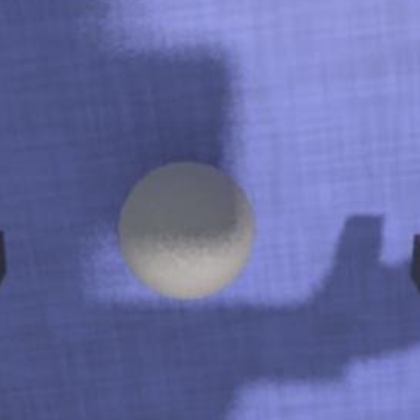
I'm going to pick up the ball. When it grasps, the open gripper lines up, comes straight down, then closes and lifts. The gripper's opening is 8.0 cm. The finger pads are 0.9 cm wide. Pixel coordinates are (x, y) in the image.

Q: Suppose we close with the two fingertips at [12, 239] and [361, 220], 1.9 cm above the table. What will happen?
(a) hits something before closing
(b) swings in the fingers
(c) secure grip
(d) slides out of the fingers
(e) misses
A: c
